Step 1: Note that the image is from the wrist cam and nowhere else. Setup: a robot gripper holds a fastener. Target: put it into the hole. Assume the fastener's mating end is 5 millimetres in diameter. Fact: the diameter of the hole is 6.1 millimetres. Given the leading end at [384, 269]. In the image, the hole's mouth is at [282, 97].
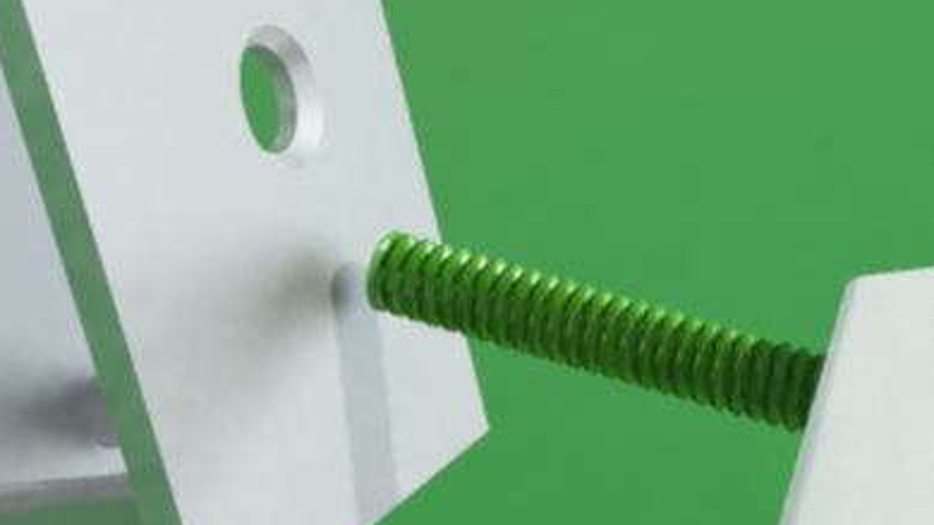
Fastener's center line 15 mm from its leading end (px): [625, 339]
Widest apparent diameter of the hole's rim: 112 px
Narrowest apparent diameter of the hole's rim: 60 px
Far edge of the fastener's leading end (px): [403, 264]
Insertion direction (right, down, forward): [-0.96, 0.09, 0.25]
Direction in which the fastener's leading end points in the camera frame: [-0.95, -0.27, 0.14]
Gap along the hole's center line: 2.0 mm
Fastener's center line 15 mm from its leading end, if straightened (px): [623, 241]
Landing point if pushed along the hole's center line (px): [353, 273]
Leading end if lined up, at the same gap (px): [314, 92]
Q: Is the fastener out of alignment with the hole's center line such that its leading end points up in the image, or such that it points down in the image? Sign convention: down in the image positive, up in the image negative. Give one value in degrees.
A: -22
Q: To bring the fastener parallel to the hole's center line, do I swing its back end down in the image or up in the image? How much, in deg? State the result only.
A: 22 deg up
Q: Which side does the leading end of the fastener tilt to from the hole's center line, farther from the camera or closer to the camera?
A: Closer
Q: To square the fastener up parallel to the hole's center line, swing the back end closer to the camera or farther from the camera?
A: Closer
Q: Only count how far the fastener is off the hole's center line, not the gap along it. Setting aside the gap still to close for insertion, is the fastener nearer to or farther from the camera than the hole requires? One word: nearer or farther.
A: farther
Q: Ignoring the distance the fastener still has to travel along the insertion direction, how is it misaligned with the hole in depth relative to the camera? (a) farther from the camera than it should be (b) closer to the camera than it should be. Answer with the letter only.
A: a
